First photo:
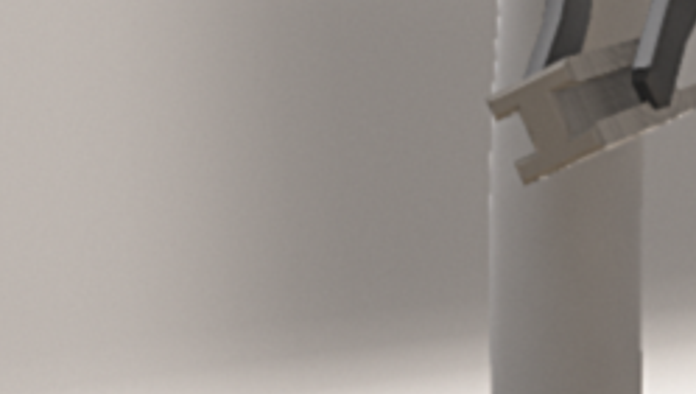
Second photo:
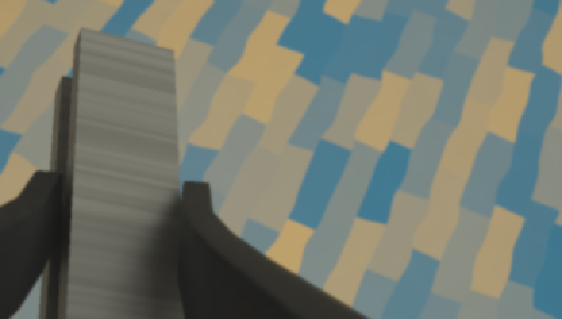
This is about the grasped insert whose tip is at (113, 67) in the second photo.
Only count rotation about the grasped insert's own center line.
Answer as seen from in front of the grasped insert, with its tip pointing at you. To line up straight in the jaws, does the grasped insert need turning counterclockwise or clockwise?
clockwise
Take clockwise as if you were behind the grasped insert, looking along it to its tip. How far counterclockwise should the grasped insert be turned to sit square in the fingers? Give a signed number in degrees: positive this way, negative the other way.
17
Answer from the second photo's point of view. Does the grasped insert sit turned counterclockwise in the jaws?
no
